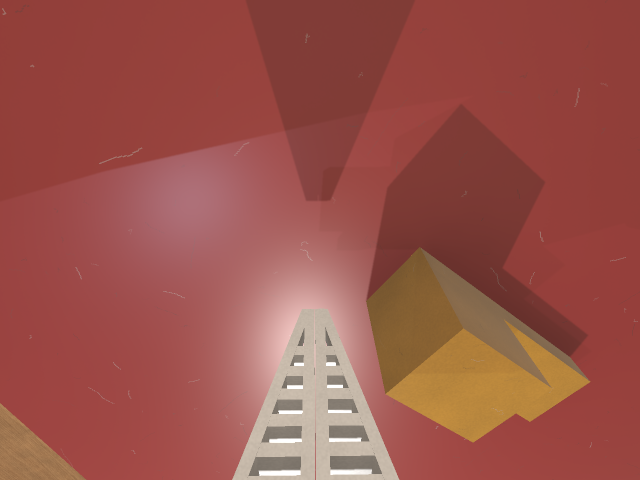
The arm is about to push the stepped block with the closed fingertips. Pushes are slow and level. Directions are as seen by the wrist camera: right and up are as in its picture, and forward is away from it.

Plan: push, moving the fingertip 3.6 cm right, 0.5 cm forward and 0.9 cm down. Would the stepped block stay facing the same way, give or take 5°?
Yes
